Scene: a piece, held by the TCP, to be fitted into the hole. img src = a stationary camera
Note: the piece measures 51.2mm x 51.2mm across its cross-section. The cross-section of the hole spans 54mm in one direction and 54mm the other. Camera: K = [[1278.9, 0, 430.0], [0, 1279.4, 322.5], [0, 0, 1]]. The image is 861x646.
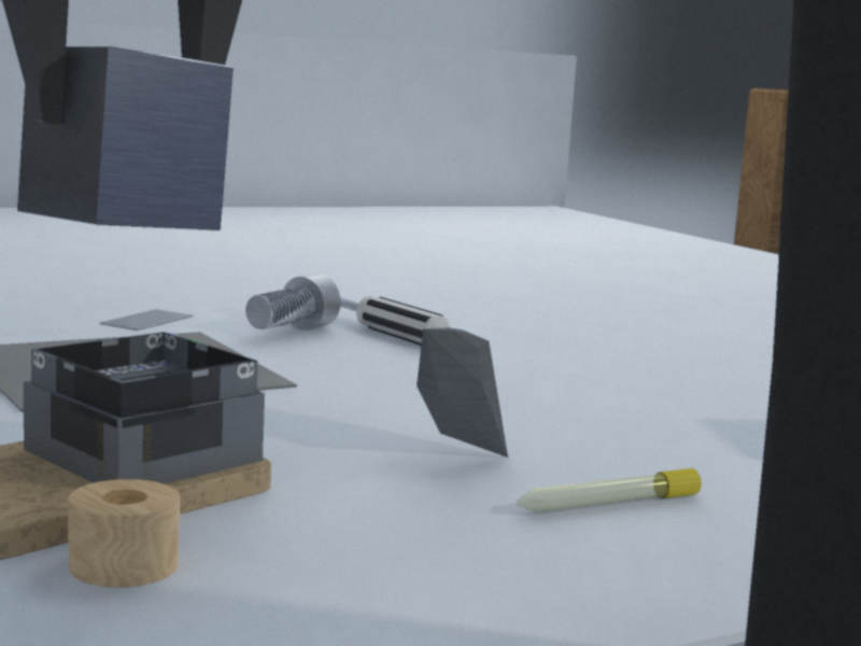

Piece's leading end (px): (119, 221)
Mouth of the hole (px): (144, 354)
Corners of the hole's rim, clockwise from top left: (36, 348), (164, 332), (253, 359), (122, 380)
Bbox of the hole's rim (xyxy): [36, 332, 253, 380]
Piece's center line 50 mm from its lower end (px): (129, 80)
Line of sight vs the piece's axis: 87°
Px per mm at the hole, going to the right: 2.9
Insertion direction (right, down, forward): [-0.06, 0.98, 0.20]
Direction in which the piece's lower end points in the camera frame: [-0.10, 0.99, 0.11]
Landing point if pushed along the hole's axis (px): (117, 344)
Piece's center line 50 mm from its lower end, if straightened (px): (120, 79)

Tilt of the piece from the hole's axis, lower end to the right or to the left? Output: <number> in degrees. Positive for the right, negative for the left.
-3

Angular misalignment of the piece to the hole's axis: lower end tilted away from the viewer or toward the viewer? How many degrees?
Toward, 5°

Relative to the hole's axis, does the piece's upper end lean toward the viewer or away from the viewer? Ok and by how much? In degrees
Away, 5°

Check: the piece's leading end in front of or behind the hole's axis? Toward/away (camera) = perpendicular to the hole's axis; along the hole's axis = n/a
Behind

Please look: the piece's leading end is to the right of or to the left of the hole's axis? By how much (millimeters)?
Left, 9.5 mm

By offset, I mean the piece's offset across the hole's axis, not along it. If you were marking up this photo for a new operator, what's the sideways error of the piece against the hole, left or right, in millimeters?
Left, 9.5 mm

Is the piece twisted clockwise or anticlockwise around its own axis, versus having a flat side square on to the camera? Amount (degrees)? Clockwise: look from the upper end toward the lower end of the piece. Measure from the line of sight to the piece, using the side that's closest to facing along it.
Anticlockwise, 34°
